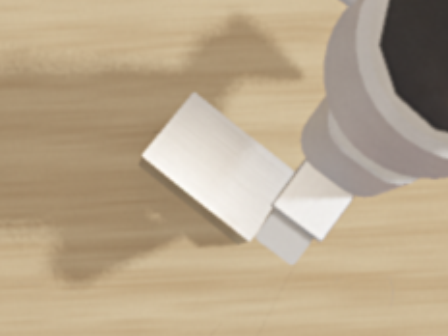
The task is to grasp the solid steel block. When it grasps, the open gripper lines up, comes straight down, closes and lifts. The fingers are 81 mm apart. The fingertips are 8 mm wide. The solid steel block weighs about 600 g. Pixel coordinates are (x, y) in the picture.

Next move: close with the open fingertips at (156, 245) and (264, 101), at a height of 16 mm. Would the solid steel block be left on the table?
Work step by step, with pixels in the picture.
Way in: clear.
The fingers overlap it by 22 mm from their tips.
Width at the pads: 35 mm
Once gripped, the pads press on it head-on.
Weight: about 600 g
Center of mass: (216, 170), 2 mm horizontally from the middle of where it's gripped
The pads can hold that.
Answer: No
